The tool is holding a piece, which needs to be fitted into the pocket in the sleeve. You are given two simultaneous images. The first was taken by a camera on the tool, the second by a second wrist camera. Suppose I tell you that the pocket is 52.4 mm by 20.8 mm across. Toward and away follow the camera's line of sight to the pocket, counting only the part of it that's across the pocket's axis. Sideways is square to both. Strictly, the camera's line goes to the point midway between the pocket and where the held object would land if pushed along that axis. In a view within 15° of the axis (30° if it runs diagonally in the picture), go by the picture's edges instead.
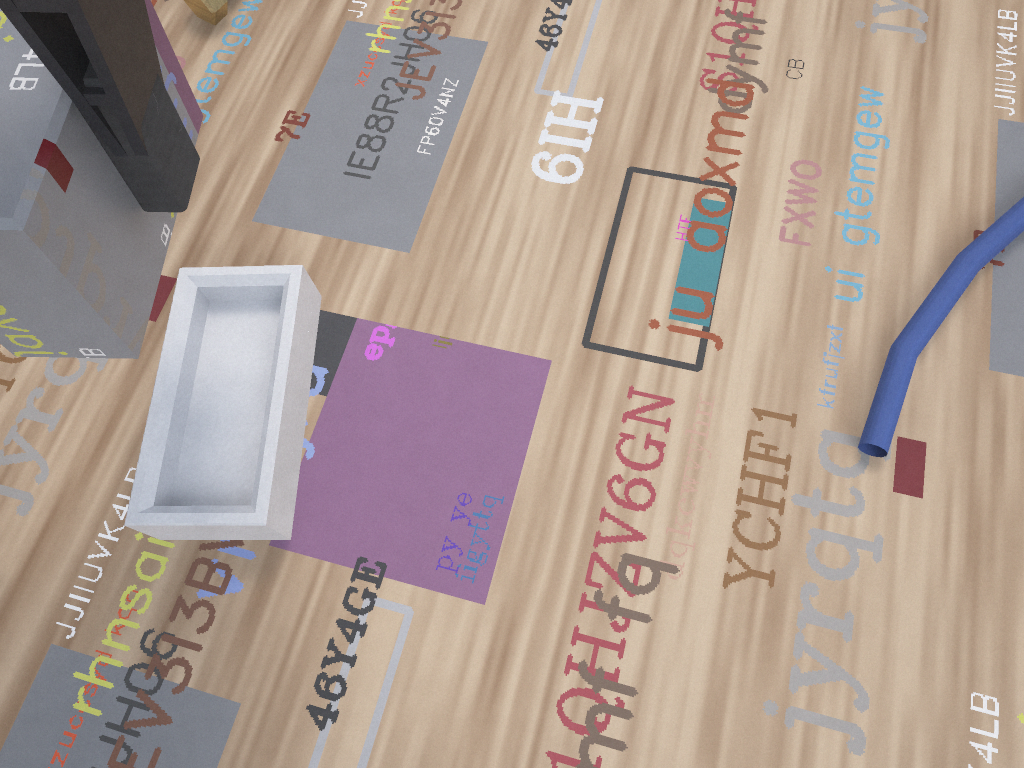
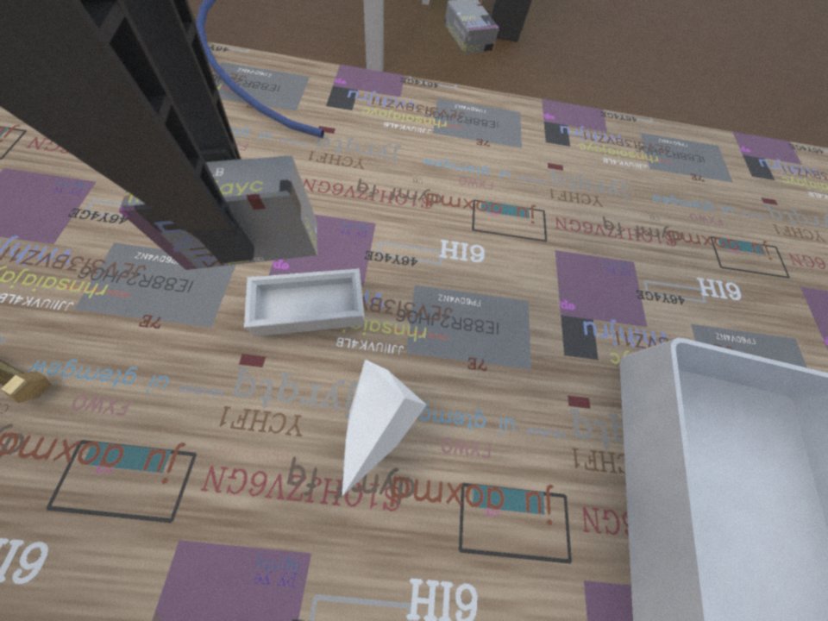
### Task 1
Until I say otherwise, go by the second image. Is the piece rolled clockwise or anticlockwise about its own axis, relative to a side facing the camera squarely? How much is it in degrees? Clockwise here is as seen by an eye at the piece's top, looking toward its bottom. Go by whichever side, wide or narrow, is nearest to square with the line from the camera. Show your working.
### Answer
Across its bottom, its midline runs from (193, 252) to (315, 239)
Square to the camera, that would run from (197, 276) to (307, 218)
So it's rolled about 30° clockwise
=> Clockwise, 30°
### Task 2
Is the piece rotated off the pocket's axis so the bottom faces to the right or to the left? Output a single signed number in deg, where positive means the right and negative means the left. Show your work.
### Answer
Bottom at (255, 245)
10 mm back along its center line: (243, 228)
If it were straight, that would be at (245, 230)
The difference has a component of 0.7 px to the left
At about 2.81 px/mm, that's 0.7 / 2.81 = 0.2 mm
Its top leans asin(0.2 / 10) = 1° that way, so its bottom points to the right
=> 1
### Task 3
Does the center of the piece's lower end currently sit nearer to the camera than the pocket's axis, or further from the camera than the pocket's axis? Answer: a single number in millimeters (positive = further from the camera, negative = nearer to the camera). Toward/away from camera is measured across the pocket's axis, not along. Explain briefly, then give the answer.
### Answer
The second image: bottom at (255, 245), pocket at (304, 296)
The first image: bottom at (120, 229), pocket at (218, 385)
Let g be the gap along the axis, d the offset away from the second image's camera, and s the offset to the right in the second image
s ≈ -7.2 mm
In the second image it looks 26.7 mm out along the axis: 0.48 g + 0.88 d + 0.04 s = 26.7
In the first image it looks 29.2 mm out along the axis: 0.55 g - 0.33 d - 0.76 s = 29.2
Solving: g = 46.4 mm, d = 5.4 mm
=> 5.4
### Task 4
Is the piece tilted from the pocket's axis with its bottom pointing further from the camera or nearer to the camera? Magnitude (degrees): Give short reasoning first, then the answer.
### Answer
Bottom at (255, 245)
10 mm back along its center line: (243, 228)
If it were straight, that would be at (245, 230)
The difference has a component of 2.2 px further from the camera
At about 2.17 px/mm, that's 2.2 / 2.17 = 1.0 mm
Its top leans asin(1.0 / 10) = 6° that way, so its bottom points nearer to the camera
=> Nearer, 6°
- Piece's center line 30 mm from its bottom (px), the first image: (17, 83)
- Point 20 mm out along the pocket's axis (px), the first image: (174, 346)
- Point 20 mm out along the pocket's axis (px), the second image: (295, 278)
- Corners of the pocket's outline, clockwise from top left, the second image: (255, 283), (351, 275), (354, 309), (253, 318)
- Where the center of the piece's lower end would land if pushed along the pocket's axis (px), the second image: (287, 294)
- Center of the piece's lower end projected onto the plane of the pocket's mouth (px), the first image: (233, 348)
